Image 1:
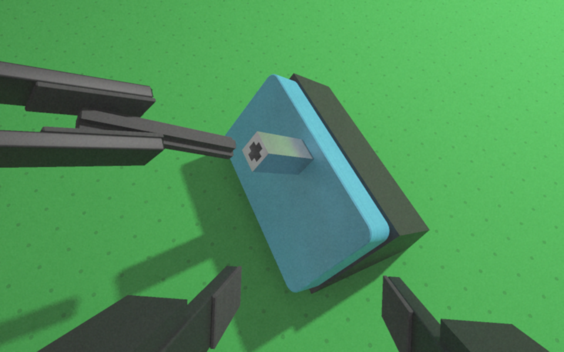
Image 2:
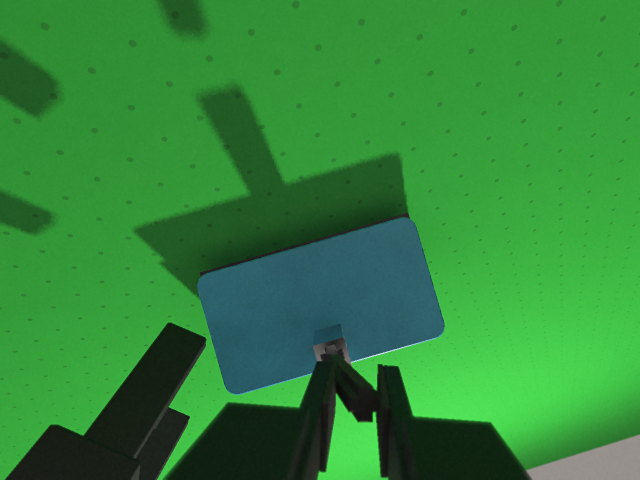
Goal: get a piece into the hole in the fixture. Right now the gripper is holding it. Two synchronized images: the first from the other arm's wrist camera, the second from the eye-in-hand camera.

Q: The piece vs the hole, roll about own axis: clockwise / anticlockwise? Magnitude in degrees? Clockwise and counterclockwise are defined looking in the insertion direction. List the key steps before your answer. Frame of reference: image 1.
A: Across its tip, its midline runs from [230, 140] to [231, 156]
Matched to the hole, that would run from [229, 142] to [233, 155]
So it's rolled about 18° clockwise
Final answer: 18° clockwise
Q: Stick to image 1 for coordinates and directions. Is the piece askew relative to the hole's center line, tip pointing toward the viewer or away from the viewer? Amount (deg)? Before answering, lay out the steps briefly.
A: If it were straight, the piece would be seen about 53° from end-on
It's seen about 62° from end-on
Its rear end leans 62 - 53 = 9° away from the viewer, so its tip points toward the viewer
Final answer: 9° toward
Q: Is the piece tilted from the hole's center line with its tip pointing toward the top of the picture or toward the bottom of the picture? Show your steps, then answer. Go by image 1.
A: Tip at [231, 148]
50 mm back along its center line: [89, 121]
If it were straight, that would be at [94, 131]
The difference has a component of 10.0 px toward the top of the picture
At about 3.32 px/mm, that's 10.0 / 3.32 = 3.0 mm
Its rear end leans asin(3.0 / 50) = 3° that way, so its tip points toward the bottom of the picture
Final answer: Down
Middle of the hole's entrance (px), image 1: [254, 151]
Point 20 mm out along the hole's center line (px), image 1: [215, 146]
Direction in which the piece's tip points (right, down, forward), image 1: [0.78, 0.12, 0.61]
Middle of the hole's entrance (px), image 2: [332, 356]
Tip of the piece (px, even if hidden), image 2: [333, 366]
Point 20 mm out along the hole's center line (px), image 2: [333, 371]
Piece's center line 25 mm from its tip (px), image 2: [345, 380]
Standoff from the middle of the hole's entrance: 12.5 mm
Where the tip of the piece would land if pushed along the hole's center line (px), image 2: [332, 357]
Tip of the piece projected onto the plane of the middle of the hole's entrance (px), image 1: [254, 151]
